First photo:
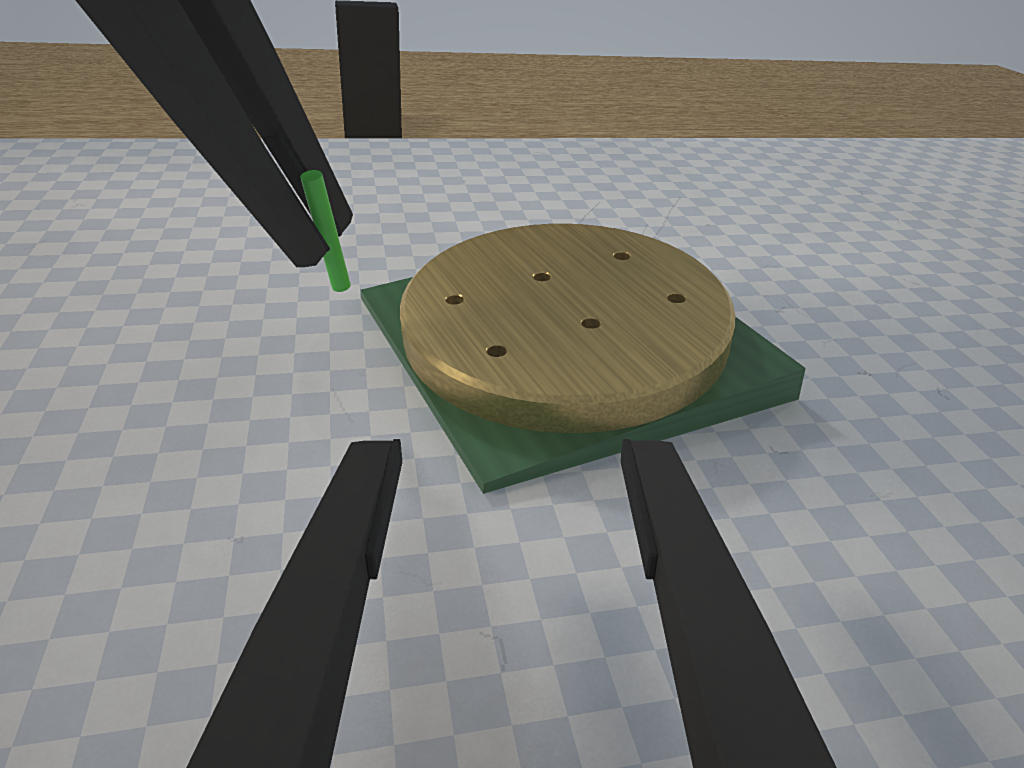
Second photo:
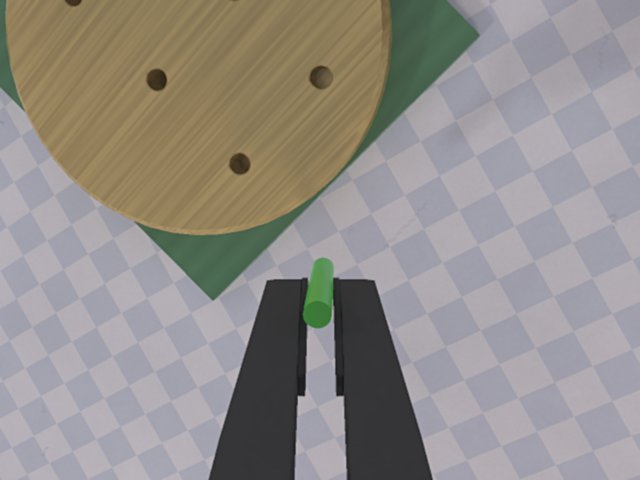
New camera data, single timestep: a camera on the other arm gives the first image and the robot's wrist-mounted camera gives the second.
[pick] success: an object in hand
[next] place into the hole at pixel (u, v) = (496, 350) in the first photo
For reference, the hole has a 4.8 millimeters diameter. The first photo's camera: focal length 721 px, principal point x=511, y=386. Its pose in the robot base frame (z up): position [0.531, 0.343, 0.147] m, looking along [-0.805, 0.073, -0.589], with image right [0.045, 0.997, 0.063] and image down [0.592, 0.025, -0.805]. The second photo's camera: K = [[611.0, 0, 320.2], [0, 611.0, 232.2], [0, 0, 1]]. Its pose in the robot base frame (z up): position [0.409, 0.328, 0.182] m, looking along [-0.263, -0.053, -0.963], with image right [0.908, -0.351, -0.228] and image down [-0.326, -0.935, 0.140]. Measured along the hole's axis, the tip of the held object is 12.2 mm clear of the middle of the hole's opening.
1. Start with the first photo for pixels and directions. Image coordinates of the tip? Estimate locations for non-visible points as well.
x=341, y=286
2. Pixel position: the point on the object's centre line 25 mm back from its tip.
x=316, y=195
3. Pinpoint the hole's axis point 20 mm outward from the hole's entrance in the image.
x=494, y=277
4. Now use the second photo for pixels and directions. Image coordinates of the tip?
x=323, y=268
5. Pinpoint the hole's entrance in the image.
x=320, y=77
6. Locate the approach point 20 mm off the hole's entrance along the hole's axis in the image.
x=301, y=72
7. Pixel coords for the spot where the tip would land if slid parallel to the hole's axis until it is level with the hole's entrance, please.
x=332, y=254
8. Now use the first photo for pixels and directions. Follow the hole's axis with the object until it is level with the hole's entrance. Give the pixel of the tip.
x=348, y=328
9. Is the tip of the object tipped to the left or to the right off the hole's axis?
right
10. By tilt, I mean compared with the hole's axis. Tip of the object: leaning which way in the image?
Right
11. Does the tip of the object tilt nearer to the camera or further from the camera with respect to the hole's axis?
further
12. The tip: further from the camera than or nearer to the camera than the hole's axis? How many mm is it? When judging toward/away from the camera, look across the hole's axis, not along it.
further, 16 mm
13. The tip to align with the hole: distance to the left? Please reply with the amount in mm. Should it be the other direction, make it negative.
-35
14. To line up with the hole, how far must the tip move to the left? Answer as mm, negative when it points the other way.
-35
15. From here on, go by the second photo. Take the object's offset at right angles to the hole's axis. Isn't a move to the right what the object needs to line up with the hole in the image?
No
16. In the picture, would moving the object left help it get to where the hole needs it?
Yes
